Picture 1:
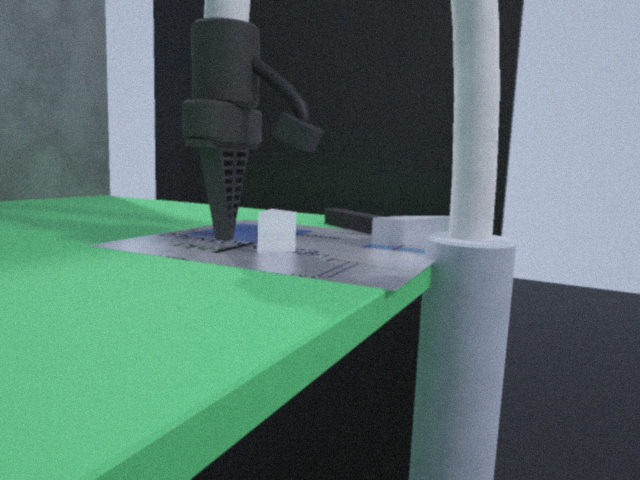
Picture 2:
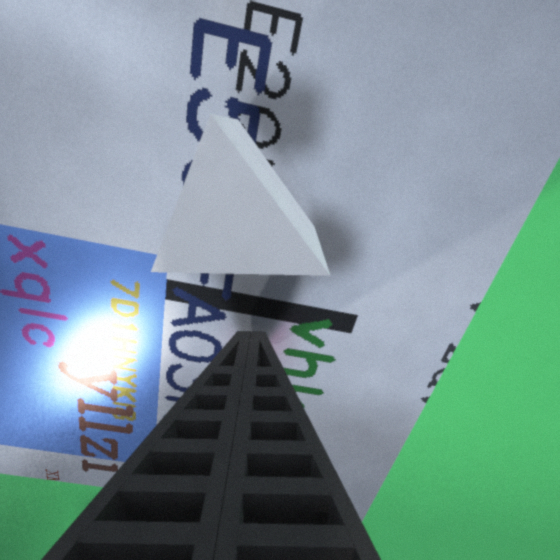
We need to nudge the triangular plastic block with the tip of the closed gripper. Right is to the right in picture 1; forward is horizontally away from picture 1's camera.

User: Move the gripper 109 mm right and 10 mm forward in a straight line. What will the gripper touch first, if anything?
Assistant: The triangular plastic block
